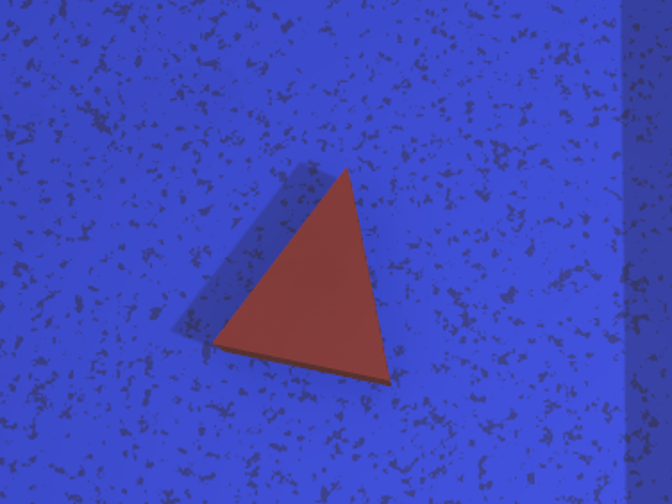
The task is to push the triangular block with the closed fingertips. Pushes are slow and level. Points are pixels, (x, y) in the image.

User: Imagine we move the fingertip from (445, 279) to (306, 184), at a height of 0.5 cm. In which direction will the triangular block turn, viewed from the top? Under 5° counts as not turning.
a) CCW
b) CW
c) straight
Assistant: a
